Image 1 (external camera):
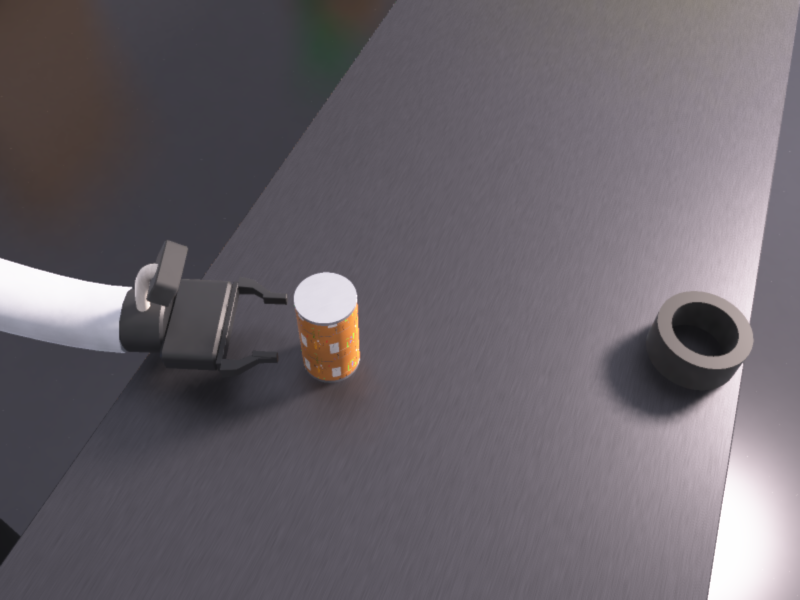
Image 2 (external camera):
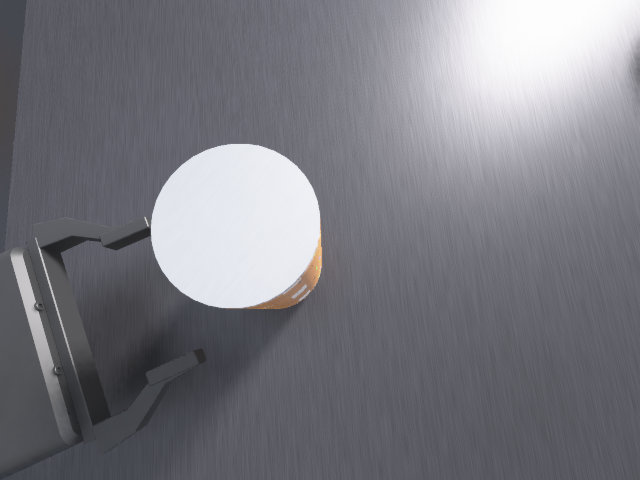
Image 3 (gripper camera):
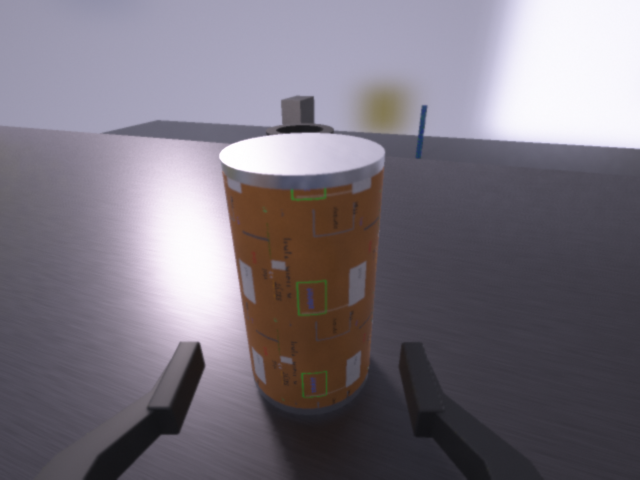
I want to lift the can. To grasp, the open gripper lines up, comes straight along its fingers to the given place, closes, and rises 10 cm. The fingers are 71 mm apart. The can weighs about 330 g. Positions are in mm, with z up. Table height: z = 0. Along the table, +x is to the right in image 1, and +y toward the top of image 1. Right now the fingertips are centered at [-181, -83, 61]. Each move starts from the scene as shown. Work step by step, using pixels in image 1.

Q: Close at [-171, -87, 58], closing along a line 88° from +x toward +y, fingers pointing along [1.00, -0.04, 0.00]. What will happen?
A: Open fingertips: [287, 359] and [295, 306]
Their height above the table: 58 mm
Way in: clear.
Between the pads: nothing. They close 8 mm short of it.
Answer: The fingers miss it, and close on air.

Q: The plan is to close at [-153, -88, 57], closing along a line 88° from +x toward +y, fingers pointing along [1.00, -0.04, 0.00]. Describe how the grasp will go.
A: Open fingertips: [304, 360] and [311, 307]
Their height above the table: 57 mm
Way in: clear.
The fingers overlap it by 10 mm from their tips.
They meet a corner or a slope.
That's too steep for friction to hold.
Answer: It slips out as the fingers close.
